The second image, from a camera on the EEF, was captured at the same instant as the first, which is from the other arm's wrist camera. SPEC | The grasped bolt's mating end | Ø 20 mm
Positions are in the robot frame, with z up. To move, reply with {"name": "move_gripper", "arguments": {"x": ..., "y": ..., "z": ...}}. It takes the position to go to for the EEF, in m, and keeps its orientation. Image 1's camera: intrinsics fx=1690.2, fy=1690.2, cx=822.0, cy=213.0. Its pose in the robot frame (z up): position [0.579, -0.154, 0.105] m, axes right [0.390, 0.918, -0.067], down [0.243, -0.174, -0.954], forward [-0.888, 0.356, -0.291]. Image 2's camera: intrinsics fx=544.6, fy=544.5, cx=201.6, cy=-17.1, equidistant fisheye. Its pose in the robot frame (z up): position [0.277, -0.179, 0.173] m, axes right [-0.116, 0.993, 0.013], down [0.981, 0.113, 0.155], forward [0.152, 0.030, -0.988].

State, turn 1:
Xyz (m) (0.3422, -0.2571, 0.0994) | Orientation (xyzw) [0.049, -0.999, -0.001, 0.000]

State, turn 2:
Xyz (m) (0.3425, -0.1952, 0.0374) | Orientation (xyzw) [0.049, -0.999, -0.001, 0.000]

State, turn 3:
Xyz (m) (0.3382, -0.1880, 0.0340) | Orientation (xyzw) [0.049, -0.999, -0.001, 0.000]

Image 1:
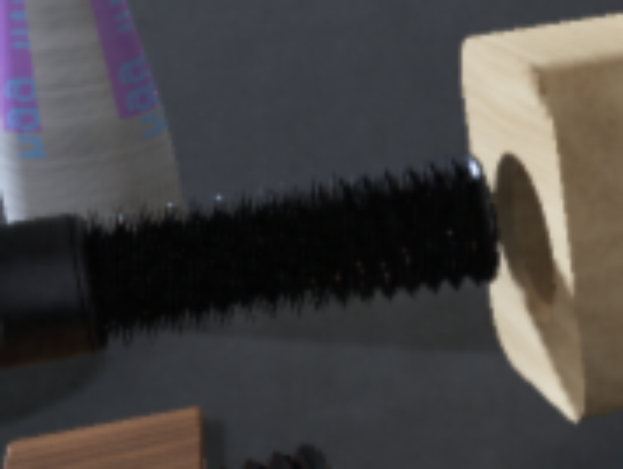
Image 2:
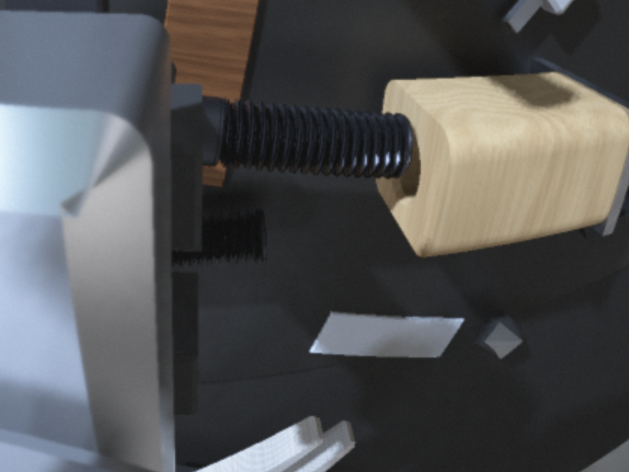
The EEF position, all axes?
(0.3382, -0.1880, 0.0340)
